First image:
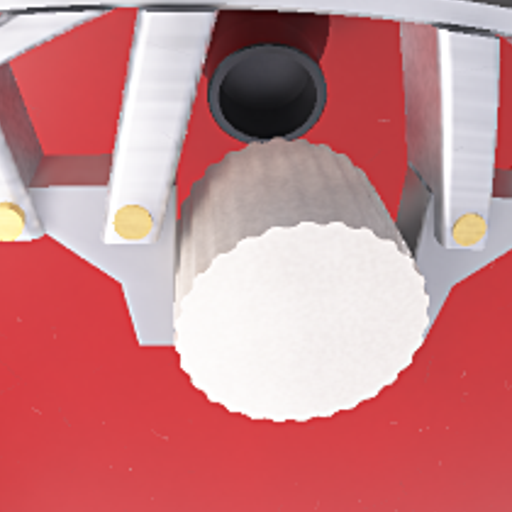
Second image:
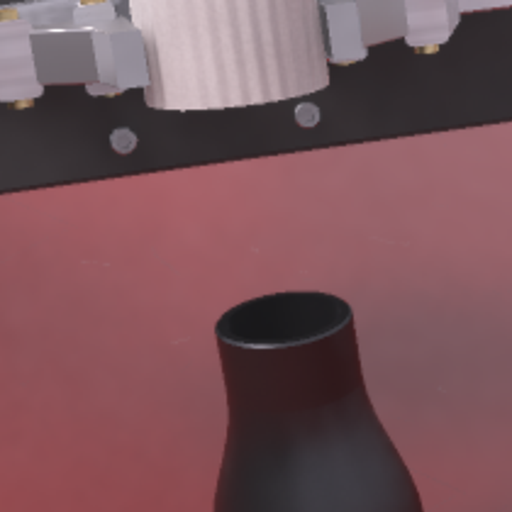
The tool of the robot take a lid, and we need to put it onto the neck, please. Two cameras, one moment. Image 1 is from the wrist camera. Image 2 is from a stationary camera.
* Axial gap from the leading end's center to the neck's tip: 42.1 mm
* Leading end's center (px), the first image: (280, 234)
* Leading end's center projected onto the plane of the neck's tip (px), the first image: (262, 97)
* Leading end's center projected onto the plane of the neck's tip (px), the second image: (276, 318)
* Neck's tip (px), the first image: (267, 97)

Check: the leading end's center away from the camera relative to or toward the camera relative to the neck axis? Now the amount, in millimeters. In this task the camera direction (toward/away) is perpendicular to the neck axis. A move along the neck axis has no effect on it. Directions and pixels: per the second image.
0.1 mm toward

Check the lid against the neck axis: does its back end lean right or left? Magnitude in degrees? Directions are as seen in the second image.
1 degree right

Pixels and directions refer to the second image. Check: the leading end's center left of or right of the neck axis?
Left

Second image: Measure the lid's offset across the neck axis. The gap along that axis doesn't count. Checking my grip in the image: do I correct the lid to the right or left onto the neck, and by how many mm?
Right, 1.1 mm
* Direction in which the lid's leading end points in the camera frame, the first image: [-0.02, -0.60, 0.80]

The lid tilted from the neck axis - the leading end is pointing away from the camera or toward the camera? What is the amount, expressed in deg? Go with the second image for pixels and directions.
10 degrees toward
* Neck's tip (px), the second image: (283, 317)
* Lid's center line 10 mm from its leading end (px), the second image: (229, 34)
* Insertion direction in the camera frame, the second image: [0.05, 0.86, 0.50]
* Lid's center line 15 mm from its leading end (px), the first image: (295, 295)
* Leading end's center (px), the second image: (238, 93)
